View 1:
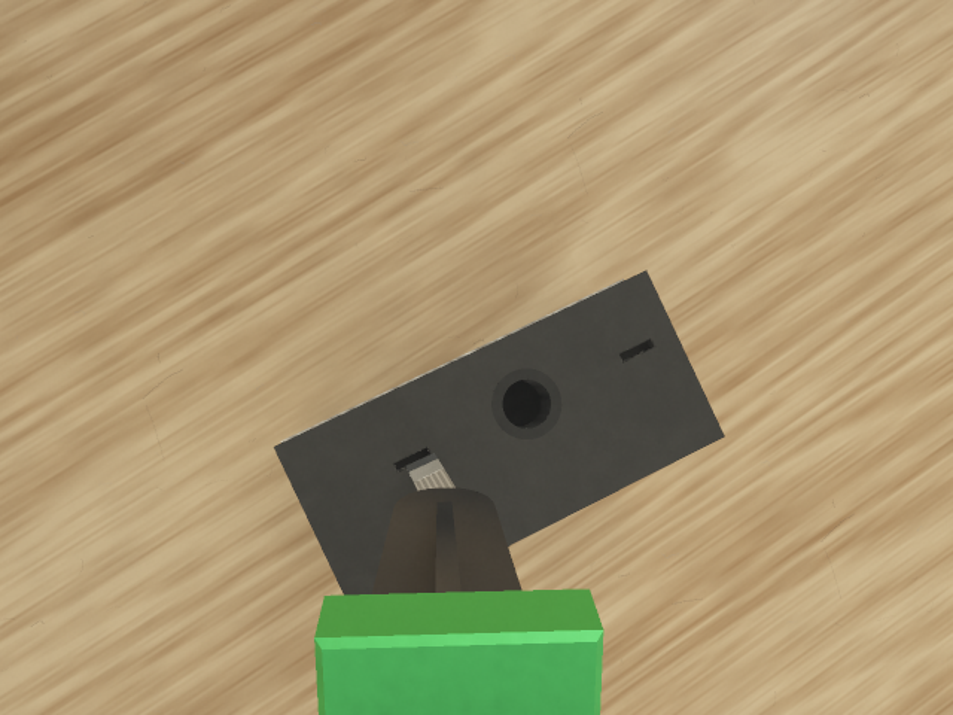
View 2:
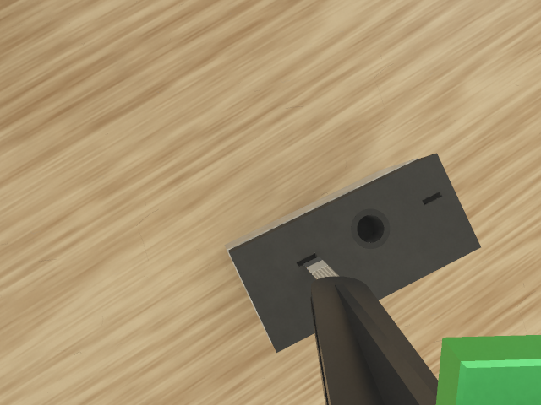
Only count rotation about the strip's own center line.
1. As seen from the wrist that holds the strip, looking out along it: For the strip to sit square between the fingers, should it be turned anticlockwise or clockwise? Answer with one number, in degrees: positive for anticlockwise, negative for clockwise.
-21

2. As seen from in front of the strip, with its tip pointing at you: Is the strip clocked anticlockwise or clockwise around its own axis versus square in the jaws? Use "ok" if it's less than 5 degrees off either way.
Clockwise

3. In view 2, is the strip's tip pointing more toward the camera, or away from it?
Away

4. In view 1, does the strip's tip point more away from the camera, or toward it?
Away
